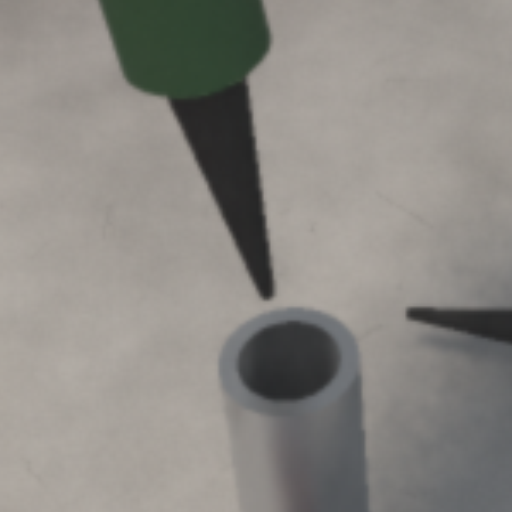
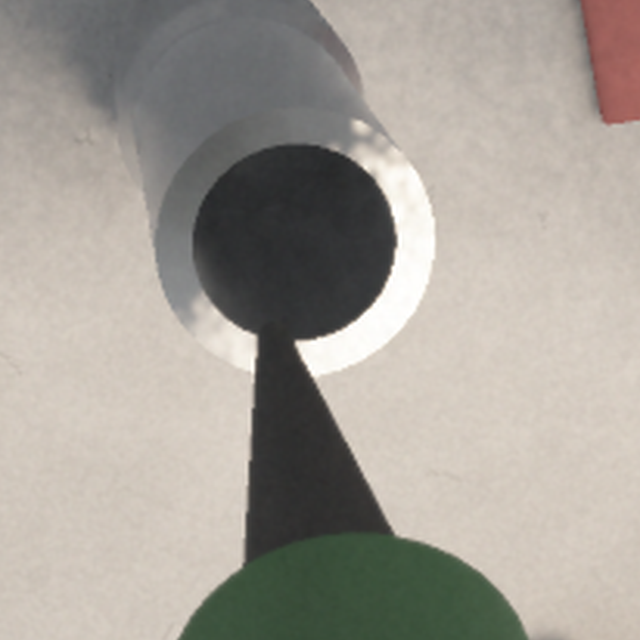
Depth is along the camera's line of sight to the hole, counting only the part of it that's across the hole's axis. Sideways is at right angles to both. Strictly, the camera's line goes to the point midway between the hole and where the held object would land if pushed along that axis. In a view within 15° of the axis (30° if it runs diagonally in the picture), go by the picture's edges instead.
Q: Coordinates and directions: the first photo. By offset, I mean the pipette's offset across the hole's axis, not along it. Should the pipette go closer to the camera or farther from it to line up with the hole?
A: Closer
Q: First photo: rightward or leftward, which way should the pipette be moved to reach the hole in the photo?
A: rightward
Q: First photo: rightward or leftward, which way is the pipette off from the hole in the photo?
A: leftward
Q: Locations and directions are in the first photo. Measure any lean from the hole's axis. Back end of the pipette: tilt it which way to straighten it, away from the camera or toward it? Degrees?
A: Toward the camera, 5°
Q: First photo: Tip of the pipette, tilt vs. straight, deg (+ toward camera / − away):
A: 5°
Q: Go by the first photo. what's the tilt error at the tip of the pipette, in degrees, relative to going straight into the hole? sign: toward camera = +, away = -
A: +5°
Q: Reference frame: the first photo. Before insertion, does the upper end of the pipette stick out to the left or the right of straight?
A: left
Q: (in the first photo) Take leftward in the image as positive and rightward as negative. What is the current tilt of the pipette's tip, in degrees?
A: -7°
